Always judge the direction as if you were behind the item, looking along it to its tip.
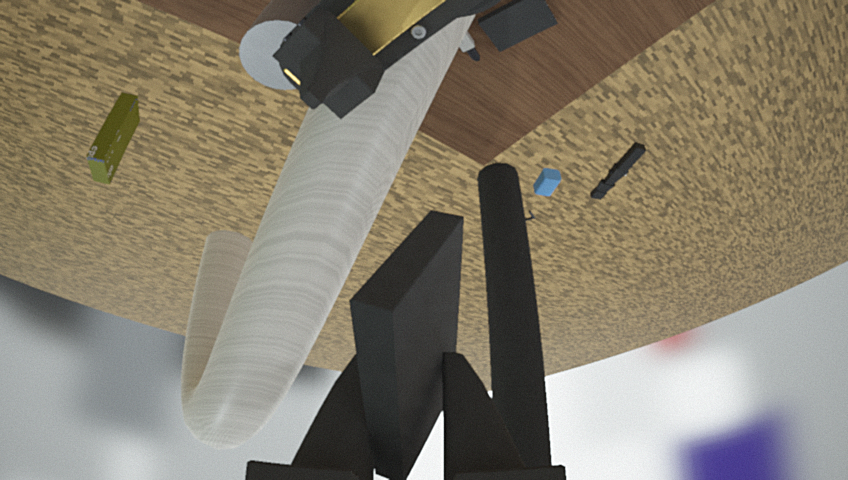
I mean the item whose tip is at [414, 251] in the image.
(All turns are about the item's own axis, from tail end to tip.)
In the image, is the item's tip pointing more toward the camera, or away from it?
Toward
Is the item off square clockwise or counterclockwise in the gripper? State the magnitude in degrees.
Counterclockwise, 23°
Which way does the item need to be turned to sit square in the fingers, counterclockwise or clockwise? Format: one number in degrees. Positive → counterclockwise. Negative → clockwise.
-23
